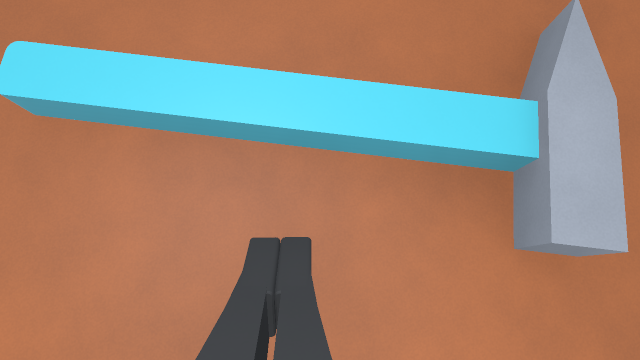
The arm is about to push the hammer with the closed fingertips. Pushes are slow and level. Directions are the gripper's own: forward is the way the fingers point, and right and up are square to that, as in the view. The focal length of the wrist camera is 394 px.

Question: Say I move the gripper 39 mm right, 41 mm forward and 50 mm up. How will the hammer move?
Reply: It slides, and turns clockwise by about 30° (seen from above).

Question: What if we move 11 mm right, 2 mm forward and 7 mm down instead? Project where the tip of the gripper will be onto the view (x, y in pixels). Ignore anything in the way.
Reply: [314, 271]
